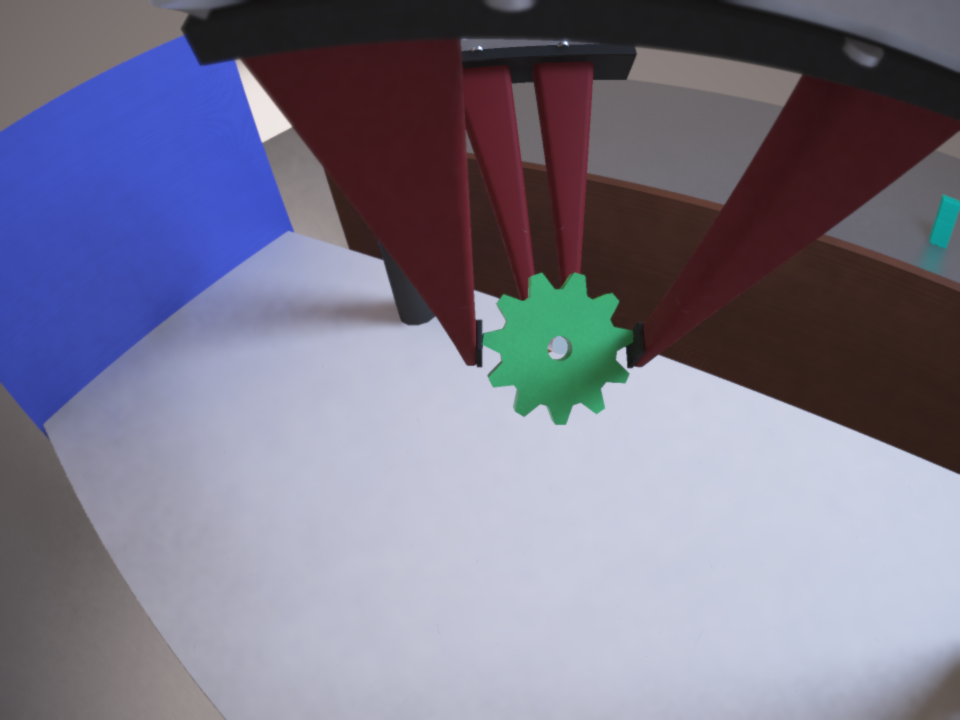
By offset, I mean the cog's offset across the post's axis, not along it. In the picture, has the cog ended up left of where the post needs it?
Yes
